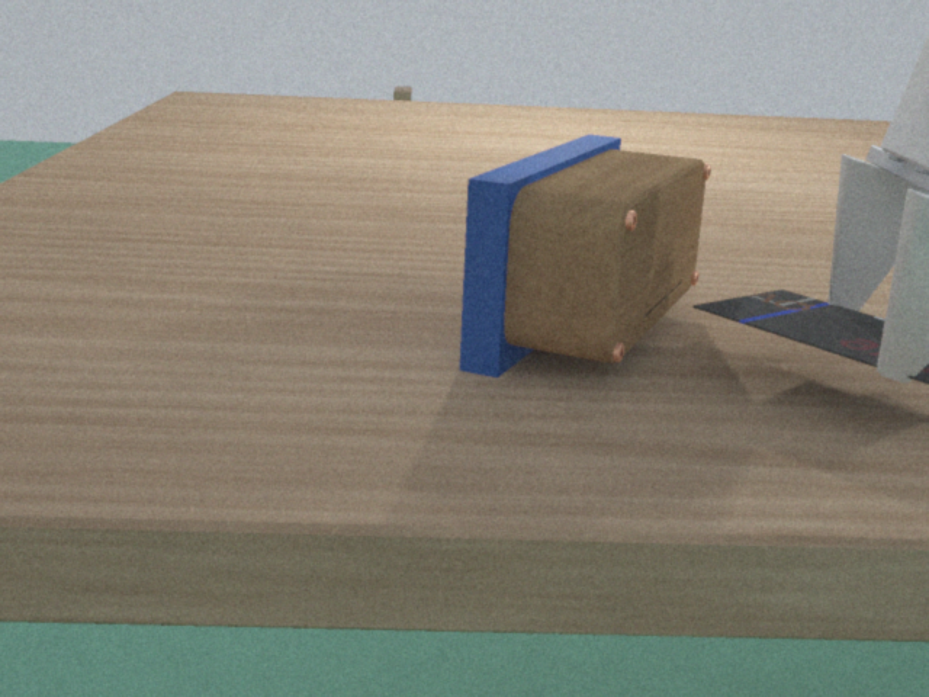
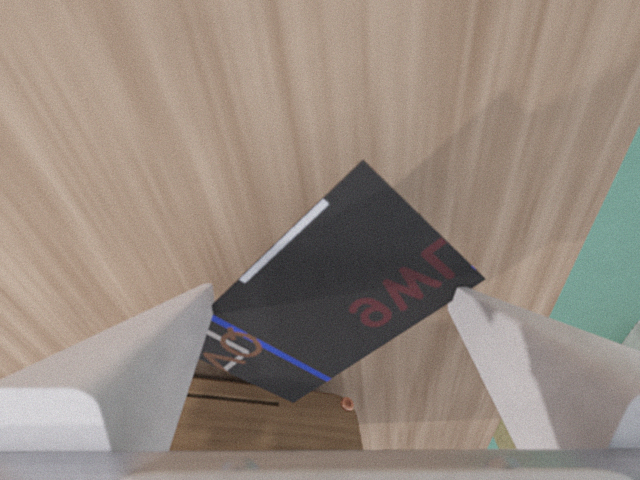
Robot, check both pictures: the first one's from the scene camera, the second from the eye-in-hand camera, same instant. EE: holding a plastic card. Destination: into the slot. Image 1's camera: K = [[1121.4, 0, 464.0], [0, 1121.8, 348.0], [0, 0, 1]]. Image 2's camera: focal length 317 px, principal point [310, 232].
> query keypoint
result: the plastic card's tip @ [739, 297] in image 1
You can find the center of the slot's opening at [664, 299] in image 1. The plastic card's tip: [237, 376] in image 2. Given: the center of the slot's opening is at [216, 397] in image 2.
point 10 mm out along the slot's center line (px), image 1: [690, 303]
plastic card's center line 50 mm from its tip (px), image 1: [865, 336]
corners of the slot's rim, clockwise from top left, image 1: [645, 315], [681, 280], [681, 284], [644, 319]
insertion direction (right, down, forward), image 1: [-0.91, -0.17, 0.38]
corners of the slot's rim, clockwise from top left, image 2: [150, 388], [277, 401], [277, 405], [149, 392]
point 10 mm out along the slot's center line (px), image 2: [220, 384]
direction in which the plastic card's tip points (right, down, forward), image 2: [-0.68, 0.63, 0.38]
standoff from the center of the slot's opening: 27.8 mm
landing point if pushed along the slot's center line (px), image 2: [224, 412]
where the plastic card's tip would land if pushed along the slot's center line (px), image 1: [663, 286]
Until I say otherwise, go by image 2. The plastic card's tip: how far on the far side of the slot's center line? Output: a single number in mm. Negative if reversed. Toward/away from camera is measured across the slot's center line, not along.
-5.3
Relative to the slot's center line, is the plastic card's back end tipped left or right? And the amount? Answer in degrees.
right, 24 deg
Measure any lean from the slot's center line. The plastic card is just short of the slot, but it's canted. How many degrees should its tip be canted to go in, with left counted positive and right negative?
-24°
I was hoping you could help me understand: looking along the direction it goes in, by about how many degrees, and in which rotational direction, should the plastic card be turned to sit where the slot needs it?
3° counterclockwise
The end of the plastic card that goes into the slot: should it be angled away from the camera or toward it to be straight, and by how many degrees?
Away from the camera, 5°
